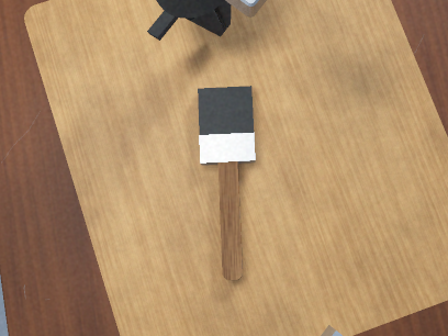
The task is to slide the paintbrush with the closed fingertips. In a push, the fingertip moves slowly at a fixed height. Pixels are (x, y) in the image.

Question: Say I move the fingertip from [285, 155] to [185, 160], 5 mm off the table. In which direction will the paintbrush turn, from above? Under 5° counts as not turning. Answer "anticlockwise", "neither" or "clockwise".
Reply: anticlockwise
